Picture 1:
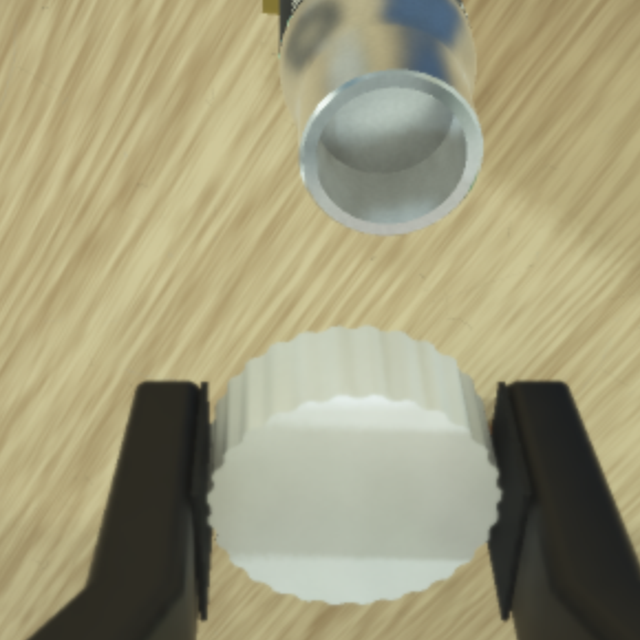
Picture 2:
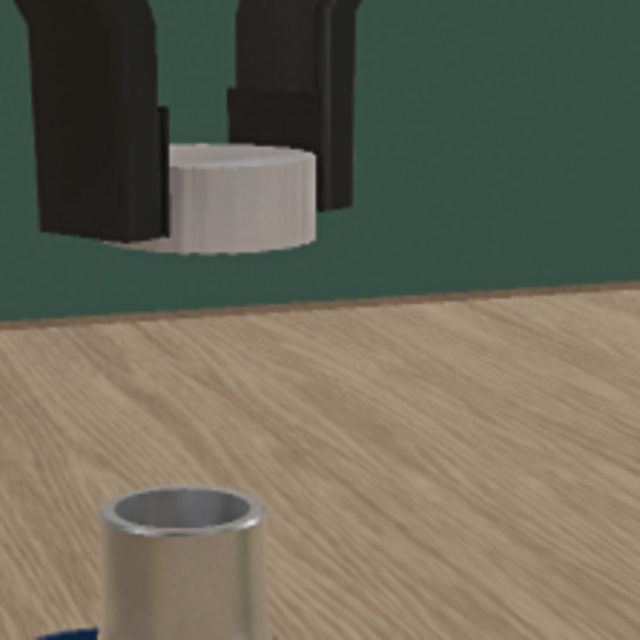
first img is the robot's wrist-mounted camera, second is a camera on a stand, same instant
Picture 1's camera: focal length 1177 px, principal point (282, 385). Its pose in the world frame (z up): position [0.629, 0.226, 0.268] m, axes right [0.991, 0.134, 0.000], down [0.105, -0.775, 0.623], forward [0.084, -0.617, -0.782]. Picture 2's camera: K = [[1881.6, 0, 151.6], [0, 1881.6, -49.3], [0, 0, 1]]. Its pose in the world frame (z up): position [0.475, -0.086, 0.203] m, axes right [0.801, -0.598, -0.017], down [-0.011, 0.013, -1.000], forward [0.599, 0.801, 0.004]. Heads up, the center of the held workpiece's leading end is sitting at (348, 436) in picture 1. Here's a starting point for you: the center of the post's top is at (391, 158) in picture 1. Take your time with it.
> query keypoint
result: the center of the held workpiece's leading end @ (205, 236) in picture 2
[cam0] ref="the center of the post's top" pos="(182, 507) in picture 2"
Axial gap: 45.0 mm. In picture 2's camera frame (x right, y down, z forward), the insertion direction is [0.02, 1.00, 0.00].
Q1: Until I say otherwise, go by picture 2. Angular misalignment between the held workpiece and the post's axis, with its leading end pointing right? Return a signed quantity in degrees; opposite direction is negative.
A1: -1
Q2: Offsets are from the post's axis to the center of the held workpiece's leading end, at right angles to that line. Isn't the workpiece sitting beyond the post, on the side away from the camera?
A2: No
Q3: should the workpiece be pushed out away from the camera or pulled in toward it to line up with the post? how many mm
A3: pushed out away from the camera, 14.9 mm
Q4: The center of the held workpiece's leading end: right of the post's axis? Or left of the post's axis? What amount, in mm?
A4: right, 4.3 mm
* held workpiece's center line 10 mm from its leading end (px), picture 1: (352, 494)
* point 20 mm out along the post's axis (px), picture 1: (402, 231)
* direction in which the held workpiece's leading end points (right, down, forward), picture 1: [-0.01, -0.63, 0.77]
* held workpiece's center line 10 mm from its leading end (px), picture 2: (205, 169)
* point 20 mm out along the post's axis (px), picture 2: (180, 381)
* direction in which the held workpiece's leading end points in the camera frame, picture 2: [0.00, 1.00, 0.00]
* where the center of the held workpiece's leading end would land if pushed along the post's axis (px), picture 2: (210, 536)
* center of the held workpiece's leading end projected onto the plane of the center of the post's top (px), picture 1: (335, 239)
